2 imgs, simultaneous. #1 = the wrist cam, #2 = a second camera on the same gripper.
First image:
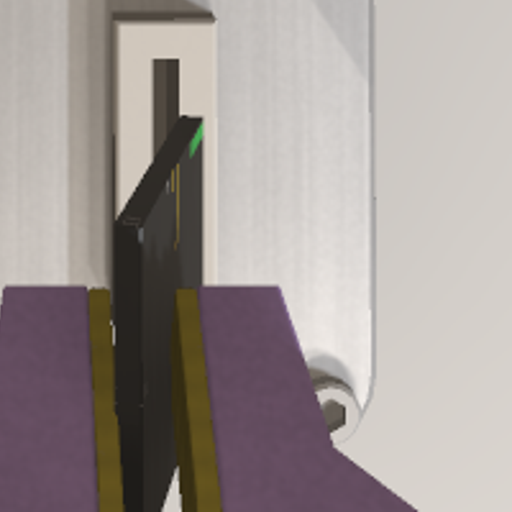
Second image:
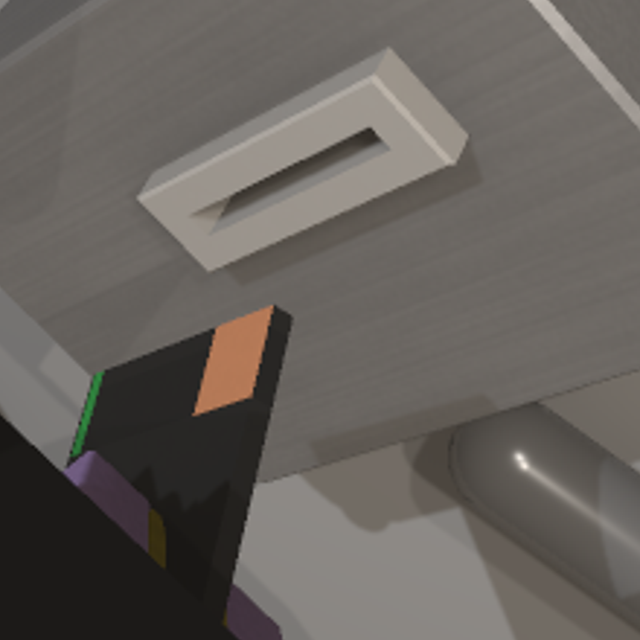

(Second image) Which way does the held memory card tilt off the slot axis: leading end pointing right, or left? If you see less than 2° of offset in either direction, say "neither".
Left
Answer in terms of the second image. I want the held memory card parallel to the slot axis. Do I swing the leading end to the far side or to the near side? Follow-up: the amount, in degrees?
Far side, 8°
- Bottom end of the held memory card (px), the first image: [192, 249]
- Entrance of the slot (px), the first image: [166, 178]
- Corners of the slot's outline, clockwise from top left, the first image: [152, 58], [179, 58], [180, 298], [153, 298]
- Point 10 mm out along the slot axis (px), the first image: [177, 211]
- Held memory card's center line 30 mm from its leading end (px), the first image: [132, 384]
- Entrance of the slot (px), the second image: [284, 184]
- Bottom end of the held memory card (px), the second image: [188, 345]
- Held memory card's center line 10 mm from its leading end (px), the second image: [159, 454]
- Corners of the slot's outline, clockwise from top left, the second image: [188, 215], [369, 126], [391, 149], [207, 236]
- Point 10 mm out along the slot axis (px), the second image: [241, 259]
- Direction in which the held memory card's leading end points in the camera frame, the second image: [0.24, -0.80, 0.55]
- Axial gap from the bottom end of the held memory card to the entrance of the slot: 20.6 mm
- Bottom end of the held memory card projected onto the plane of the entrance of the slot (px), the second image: [281, 183]
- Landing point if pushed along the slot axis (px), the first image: [168, 176]
